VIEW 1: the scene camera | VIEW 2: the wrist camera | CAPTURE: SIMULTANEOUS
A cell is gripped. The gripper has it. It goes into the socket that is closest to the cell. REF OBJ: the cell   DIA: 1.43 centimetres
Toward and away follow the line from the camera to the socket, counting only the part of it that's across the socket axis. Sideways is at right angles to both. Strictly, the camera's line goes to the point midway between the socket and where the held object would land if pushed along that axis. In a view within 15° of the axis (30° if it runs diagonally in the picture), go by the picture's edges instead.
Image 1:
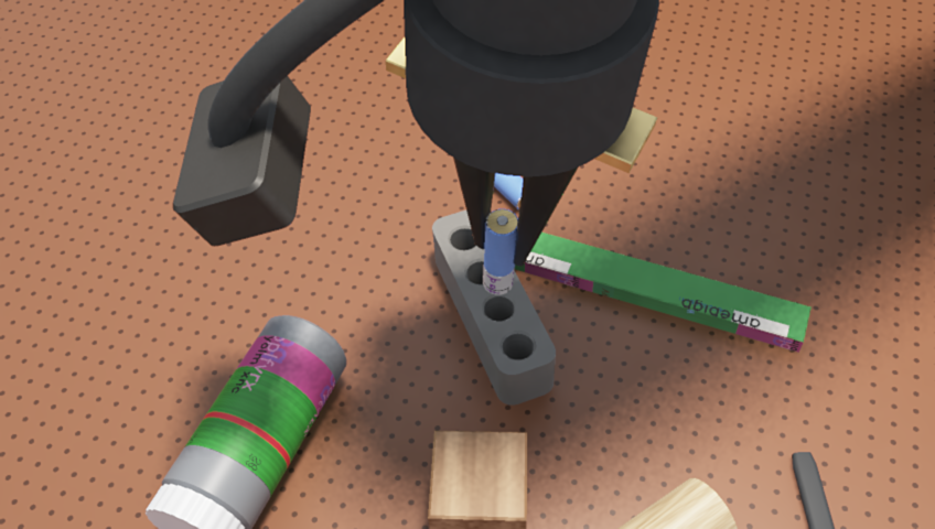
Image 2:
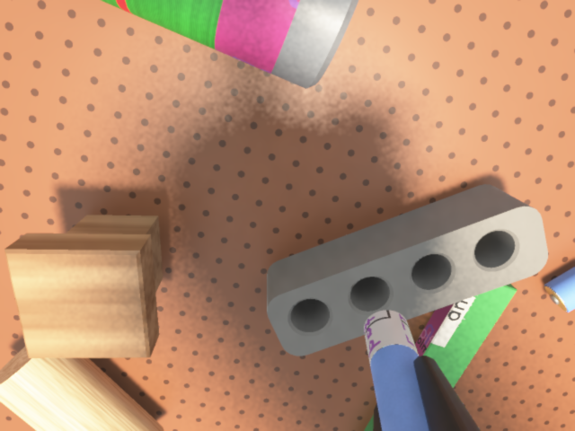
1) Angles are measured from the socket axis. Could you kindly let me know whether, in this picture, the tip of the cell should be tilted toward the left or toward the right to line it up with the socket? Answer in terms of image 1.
The tip should be tilted toward the right.
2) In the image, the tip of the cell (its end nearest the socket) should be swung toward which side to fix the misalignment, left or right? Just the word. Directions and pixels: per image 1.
right
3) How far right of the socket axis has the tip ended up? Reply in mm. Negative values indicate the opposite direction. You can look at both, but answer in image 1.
-0.4
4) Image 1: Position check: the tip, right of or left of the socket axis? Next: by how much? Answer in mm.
left, 0.4 mm
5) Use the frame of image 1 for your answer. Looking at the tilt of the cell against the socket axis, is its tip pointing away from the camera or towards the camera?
away
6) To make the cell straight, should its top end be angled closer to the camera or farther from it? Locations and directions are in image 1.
It should be angled farther from the camera.
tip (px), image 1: (497, 282)
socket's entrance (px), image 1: (499, 307)
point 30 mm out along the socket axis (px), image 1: (498, 269)
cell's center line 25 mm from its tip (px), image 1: (500, 253)
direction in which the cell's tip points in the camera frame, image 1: [-0.01, 0.54, 0.84]
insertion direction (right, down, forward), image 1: [0.04, 0.62, 0.78]
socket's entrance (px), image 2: (370, 295)
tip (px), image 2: (385, 327)
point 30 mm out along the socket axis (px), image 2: (393, 347)
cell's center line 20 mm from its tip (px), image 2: (397, 372)
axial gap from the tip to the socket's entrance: 20.1 mm
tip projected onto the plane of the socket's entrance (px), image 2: (371, 294)
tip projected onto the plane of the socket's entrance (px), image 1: (498, 307)
